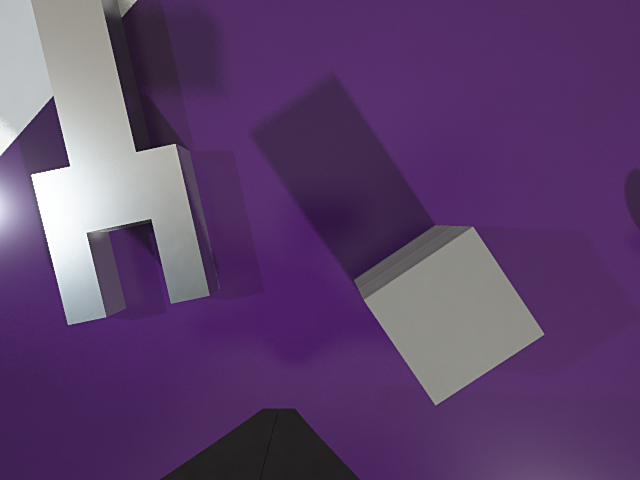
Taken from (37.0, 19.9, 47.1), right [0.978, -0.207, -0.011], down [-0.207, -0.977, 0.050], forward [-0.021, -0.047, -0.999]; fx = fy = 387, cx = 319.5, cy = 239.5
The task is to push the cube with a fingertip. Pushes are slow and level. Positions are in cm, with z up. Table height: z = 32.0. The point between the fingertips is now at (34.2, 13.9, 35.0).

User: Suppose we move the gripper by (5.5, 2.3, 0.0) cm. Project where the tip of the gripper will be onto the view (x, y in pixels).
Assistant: (434, 316)

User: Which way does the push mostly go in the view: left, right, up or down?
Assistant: right

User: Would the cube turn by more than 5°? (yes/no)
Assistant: no

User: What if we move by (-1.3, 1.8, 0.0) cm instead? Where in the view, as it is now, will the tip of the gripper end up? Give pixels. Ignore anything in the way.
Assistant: (227, 374)

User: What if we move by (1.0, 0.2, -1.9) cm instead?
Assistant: (309, 384)

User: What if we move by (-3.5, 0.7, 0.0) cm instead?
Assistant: (168, 421)

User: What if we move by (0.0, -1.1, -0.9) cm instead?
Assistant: (288, 436)

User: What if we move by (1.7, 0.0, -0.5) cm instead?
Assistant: (331, 402)
